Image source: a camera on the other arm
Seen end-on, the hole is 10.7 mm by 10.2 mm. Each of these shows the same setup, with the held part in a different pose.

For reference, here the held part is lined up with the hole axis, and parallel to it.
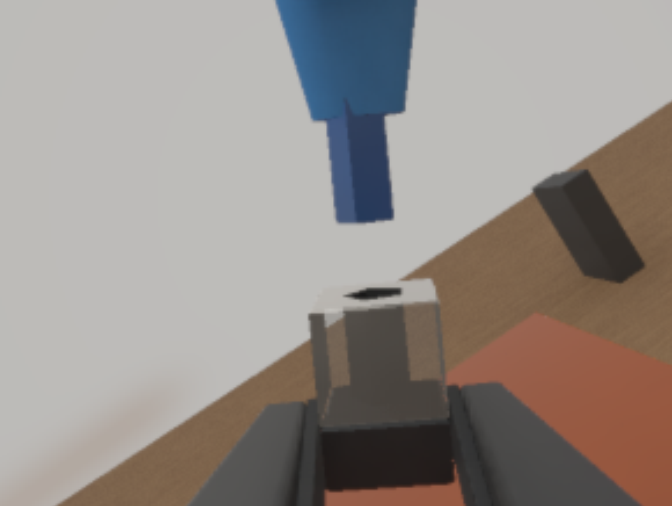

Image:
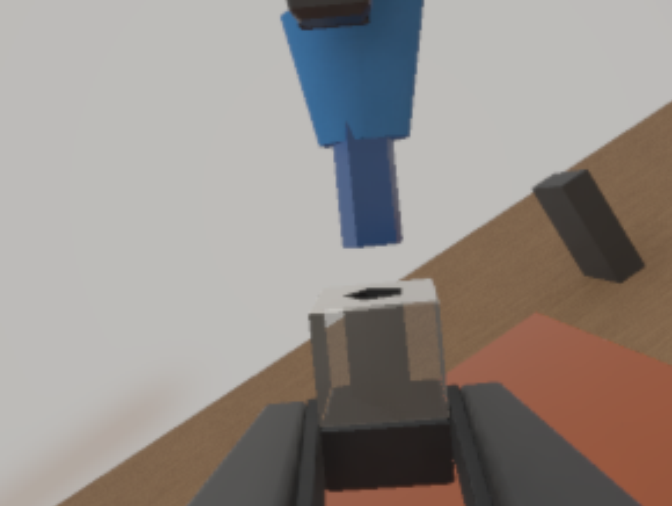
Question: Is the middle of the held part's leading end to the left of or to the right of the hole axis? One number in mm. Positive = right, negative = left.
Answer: 0.6

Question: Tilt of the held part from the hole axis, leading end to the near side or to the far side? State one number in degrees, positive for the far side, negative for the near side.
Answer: -5

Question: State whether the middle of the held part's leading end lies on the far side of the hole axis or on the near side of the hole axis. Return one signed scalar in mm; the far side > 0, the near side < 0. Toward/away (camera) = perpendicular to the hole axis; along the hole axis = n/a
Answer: -1.3
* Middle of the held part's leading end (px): (374, 245)
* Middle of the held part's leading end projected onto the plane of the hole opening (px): (378, 294)
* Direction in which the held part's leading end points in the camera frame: [0.09, 0.99, -0.04]
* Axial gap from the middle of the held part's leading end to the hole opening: 8.2 mm

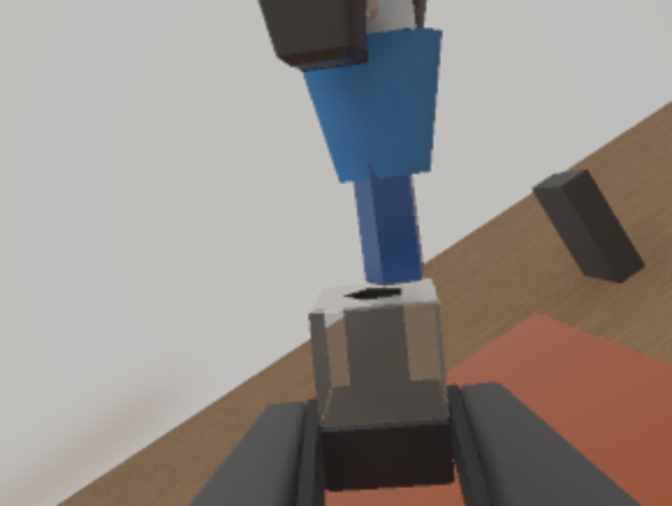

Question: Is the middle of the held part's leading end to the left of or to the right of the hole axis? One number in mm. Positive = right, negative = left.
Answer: 4.0

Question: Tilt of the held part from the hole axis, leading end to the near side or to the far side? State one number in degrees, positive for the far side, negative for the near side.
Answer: -1

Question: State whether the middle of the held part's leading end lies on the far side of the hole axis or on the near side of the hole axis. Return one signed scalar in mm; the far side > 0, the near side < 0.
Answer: 0.1
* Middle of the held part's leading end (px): (397, 280)
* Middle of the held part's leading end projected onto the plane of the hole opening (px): (398, 291)
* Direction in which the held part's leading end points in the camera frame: [0.12, 0.99, 0.03]
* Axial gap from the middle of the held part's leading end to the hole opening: 1.9 mm

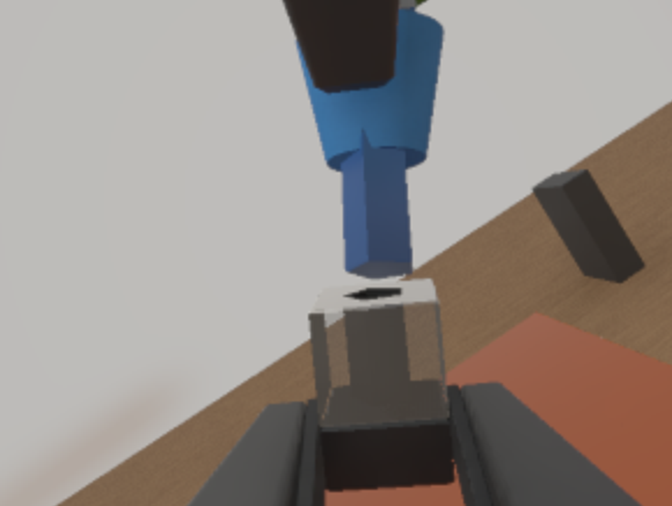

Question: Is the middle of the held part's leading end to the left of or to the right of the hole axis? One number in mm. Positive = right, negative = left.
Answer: 1.5

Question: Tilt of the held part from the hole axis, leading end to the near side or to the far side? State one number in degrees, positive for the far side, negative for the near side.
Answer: -26

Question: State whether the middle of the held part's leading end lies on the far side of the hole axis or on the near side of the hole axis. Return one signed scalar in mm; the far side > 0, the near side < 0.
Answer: -16.6
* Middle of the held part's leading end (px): (382, 270)
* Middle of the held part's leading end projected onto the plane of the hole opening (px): (386, 314)
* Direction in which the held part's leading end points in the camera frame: [0.04, 0.92, -0.39]
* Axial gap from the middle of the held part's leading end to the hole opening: 6.5 mm

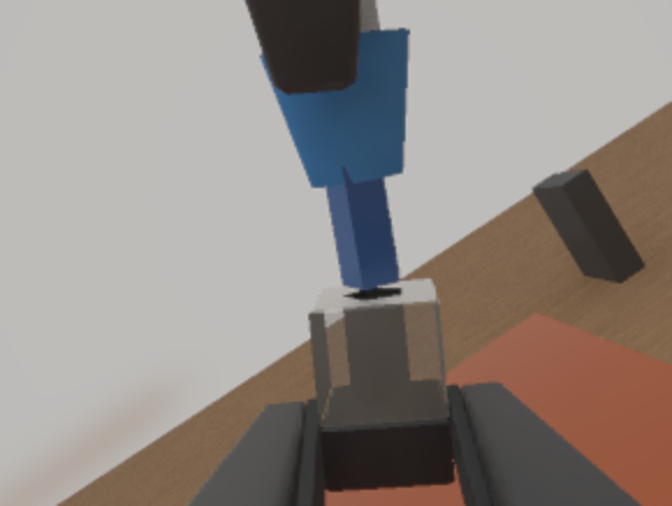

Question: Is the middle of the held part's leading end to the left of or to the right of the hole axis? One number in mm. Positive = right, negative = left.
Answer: 0.1

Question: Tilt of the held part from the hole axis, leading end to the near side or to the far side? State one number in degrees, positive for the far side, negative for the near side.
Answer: 3

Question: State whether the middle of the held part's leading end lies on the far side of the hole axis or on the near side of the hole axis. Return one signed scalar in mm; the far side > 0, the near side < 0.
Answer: 0.0
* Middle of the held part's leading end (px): (374, 281)
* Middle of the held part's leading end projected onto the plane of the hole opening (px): (375, 293)
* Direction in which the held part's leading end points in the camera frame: [0.17, 0.98, 0.10]
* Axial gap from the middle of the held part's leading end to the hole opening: 2.0 mm

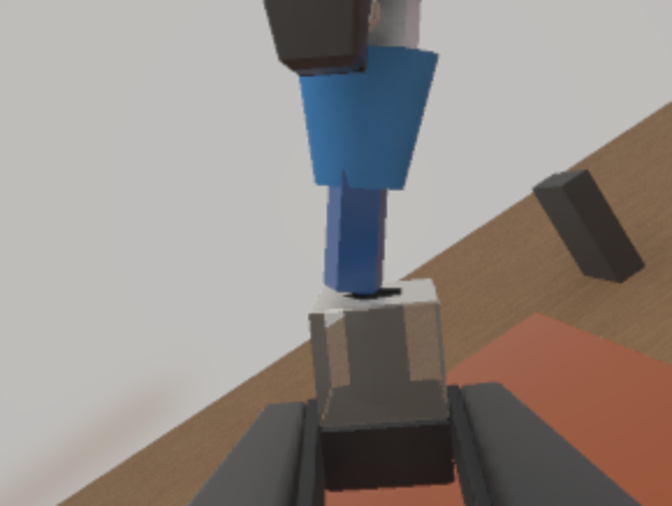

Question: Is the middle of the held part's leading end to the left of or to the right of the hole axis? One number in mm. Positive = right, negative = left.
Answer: -3.5

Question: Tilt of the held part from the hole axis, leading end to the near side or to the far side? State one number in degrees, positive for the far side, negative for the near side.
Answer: 0

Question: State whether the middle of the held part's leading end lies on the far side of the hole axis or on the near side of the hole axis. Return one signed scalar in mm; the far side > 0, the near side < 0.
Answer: 2.2
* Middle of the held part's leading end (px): (353, 288)
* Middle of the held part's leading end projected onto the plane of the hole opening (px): (354, 292)
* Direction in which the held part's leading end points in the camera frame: [-0.05, 1.00, 0.06]
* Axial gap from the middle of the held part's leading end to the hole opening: 0.8 mm

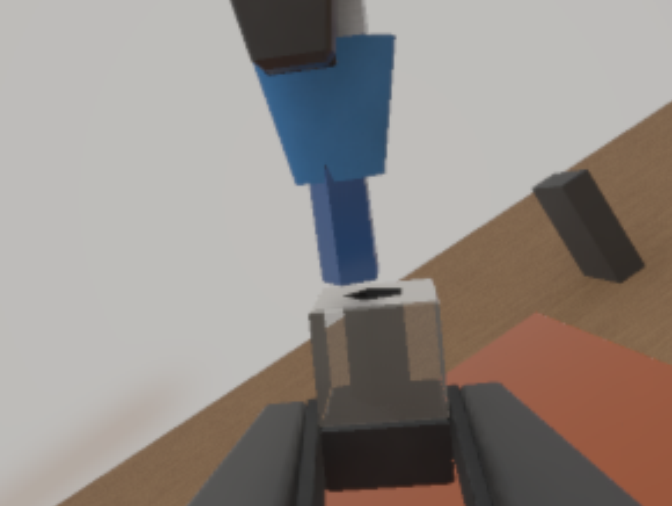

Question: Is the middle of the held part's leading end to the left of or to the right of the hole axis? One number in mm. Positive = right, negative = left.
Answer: -3.4

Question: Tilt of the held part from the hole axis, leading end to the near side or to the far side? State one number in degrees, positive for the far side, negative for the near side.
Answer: 2

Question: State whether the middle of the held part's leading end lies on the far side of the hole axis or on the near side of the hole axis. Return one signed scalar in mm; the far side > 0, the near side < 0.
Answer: 3.0
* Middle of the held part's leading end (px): (353, 279)
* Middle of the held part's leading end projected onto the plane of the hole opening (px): (354, 292)
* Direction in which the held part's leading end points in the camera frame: [0.13, 0.99, 0.08]
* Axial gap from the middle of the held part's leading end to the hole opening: 2.2 mm

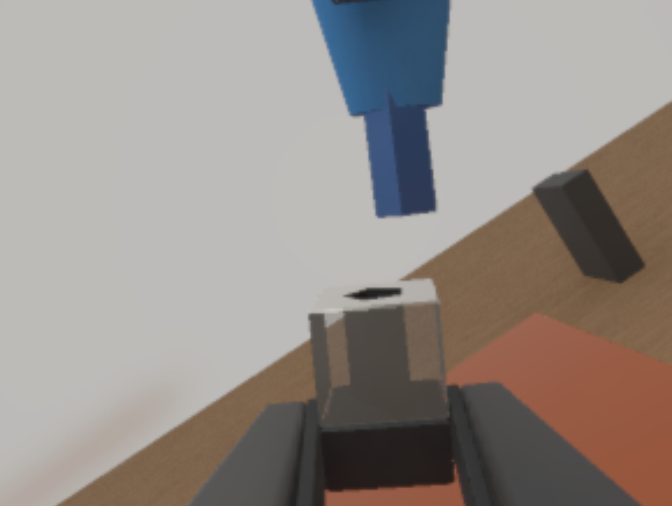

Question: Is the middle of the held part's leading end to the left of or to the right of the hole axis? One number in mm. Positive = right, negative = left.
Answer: 6.8

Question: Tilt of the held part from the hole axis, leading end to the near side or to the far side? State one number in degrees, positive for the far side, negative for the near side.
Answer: -2

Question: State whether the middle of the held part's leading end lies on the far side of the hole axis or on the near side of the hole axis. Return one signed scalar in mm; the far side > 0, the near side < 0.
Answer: -0.4
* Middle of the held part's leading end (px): (408, 214)
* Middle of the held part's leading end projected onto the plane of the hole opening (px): (415, 290)
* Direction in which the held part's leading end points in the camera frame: [0.12, 0.99, 0.01]
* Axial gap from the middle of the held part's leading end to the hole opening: 12.8 mm
